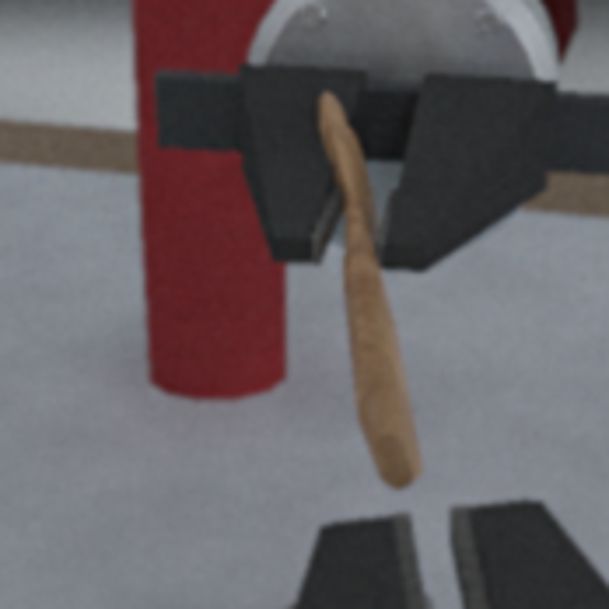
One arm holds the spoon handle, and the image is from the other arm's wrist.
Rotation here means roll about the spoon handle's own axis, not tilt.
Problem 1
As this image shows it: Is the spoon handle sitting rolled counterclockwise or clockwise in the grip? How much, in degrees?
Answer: 20 deg counterclockwise
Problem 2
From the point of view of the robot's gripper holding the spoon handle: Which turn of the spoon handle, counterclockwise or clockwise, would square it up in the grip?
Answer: counterclockwise
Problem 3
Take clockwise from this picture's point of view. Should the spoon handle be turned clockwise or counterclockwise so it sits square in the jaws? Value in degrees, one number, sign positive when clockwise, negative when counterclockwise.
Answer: +20
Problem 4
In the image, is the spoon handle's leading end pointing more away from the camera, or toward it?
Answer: toward
